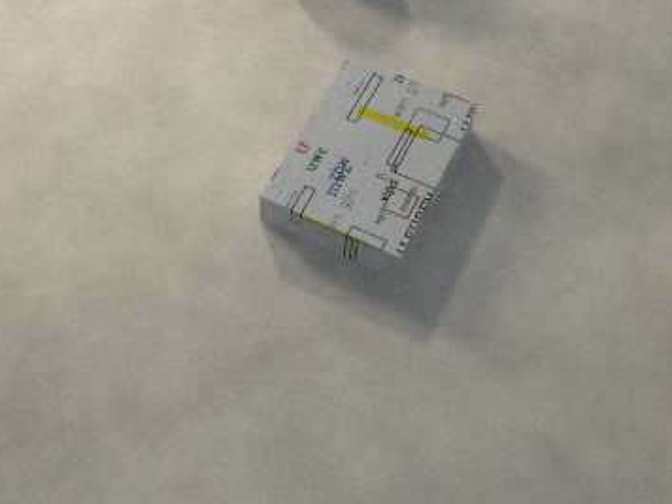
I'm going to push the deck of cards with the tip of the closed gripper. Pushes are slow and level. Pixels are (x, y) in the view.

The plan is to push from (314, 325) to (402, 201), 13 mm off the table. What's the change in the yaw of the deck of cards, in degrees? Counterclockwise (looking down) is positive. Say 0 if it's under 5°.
26
